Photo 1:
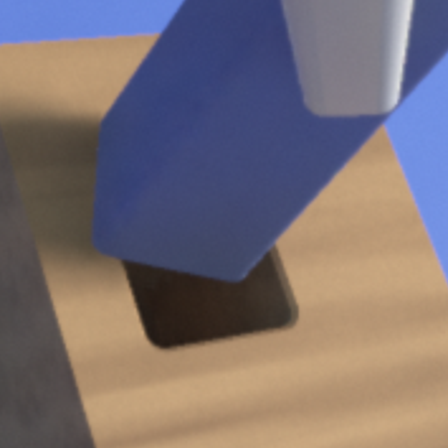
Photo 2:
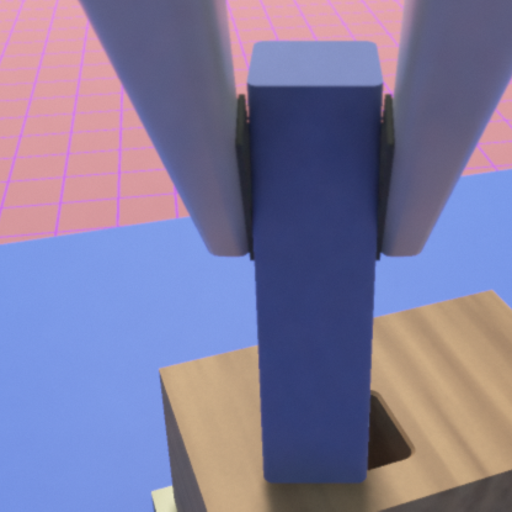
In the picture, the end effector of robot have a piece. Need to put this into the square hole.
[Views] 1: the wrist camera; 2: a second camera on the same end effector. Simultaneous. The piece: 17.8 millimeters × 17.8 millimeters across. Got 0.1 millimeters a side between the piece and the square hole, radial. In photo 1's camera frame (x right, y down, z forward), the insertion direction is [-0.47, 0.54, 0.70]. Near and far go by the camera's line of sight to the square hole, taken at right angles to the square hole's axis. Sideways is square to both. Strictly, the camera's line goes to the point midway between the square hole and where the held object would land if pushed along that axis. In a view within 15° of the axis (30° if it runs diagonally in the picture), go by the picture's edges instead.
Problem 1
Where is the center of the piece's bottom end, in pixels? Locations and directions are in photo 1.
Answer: (172, 196)
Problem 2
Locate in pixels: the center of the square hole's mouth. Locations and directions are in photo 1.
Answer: (201, 259)
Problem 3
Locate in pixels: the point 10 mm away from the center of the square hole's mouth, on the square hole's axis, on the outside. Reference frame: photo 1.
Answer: (238, 217)
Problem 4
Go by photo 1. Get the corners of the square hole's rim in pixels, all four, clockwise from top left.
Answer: (103, 195), (246, 178), (298, 322), (152, 349)
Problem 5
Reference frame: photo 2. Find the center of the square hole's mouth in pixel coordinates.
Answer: (349, 432)
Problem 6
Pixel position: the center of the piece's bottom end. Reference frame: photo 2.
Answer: (315, 444)
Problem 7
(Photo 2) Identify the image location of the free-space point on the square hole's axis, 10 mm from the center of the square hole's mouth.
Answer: (350, 391)
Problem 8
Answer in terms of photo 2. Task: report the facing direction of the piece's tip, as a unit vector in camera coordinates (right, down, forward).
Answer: [0.00, 0.86, 0.50]
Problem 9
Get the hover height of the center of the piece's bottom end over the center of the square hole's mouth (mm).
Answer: 1.1 mm
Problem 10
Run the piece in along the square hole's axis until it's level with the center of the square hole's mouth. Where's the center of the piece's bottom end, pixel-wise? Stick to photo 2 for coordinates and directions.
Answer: (315, 449)
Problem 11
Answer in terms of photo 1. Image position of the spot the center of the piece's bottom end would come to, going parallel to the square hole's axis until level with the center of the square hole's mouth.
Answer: (168, 201)
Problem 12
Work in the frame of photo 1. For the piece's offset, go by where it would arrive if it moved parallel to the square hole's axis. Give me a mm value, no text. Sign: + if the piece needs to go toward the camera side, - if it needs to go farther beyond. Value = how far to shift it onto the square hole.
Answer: 3.1
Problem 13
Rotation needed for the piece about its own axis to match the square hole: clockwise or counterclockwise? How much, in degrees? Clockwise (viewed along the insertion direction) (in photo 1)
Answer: Counterclockwise, 21°
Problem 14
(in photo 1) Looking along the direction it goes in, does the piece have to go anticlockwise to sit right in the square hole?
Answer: Yes
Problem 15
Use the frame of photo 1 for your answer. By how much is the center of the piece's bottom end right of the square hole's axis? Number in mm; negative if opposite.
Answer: -6.9
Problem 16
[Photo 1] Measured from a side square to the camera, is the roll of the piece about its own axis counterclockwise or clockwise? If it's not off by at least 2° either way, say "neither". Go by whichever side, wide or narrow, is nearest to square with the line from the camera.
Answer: Counterclockwise
